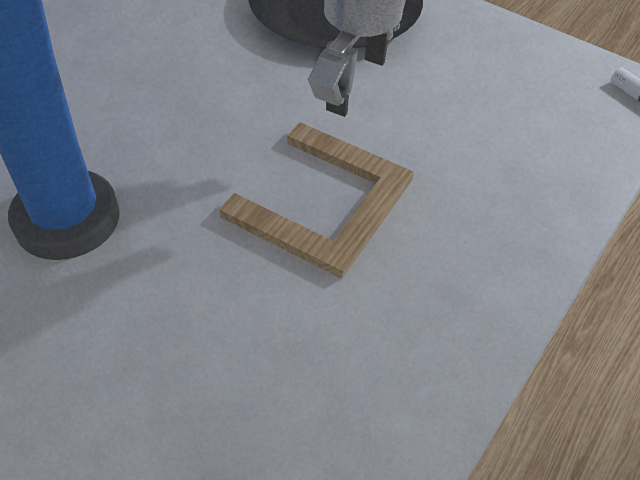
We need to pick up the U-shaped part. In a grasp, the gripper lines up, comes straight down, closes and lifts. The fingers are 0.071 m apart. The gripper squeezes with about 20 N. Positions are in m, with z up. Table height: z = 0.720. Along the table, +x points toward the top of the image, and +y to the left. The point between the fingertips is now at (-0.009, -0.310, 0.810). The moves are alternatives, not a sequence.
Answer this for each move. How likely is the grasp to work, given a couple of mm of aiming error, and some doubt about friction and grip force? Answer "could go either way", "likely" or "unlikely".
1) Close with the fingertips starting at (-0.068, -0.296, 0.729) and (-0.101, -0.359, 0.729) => could go either way
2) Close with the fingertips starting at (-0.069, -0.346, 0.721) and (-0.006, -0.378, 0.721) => unlikely
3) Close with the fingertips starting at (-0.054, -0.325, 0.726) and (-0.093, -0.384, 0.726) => likely
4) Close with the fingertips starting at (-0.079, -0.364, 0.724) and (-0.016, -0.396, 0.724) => unlikely
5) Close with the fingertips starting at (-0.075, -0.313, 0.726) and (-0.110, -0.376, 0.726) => likely
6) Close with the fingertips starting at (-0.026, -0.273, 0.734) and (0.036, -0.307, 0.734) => unlikely
